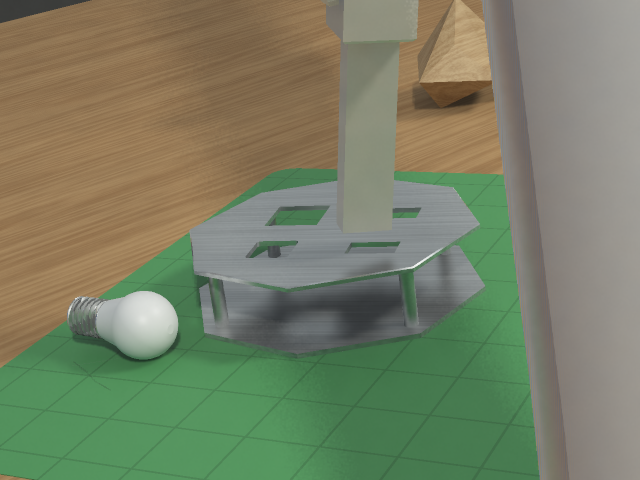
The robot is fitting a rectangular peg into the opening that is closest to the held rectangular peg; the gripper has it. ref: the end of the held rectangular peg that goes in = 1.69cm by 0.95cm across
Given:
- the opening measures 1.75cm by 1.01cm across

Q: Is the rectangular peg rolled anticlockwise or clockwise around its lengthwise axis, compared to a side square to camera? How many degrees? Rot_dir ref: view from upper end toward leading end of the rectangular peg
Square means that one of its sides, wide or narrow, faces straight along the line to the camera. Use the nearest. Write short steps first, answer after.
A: Across its leading end, its midline runs from [339, 228] to [388, 224]
Square to the camera, that would run from [338, 225] to [388, 227]
So it's rolled about 15° anticlockwise
Answer: 15° anticlockwise
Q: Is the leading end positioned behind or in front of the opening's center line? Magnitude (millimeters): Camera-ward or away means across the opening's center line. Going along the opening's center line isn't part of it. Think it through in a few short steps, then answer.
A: Leading end at [363, 226], opening at [372, 247]
Gap along the axis ≈ 8.2 mm
Pushed straight in, it lands at [366, 248]
Its miss has a component of 0.6 px toward the viewer
Scale that way ≈ 1.07 px/mm
Offset = 0.6 / 1.07 = 0.6 mm
Answer: 0.6 mm in front
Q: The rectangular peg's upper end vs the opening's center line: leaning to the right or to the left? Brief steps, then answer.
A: Leading end at [363, 226]
50 mm back along its center line: [368, 82]
If it were straight, that would be at [346, 82]
The difference has a component of 21.8 px to the right
At about 3.1 px/mm, that's 21.8 / 3.1 = 7.0 mm
Its upper end leans asin(7.0 / 50) = 8° that way, so its leading end points to the left
Answer: right
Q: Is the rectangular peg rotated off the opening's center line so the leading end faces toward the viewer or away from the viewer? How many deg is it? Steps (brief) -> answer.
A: If it were straight, the rectangular peg would be seen about 70° from end-on
It's seen about 68° from end-on
Its upper end leans 70 - 68 = 2° toward the viewer, so its leading end points away from the viewer
Answer: 2° away
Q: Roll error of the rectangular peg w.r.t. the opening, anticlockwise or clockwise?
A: anticlockwise
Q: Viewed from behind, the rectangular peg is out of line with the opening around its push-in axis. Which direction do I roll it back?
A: Clockwise
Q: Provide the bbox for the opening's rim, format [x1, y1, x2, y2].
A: [344, 241, 400, 253]
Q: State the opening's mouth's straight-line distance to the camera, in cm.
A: 45.8 cm
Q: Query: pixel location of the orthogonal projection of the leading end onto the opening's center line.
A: [369, 225]
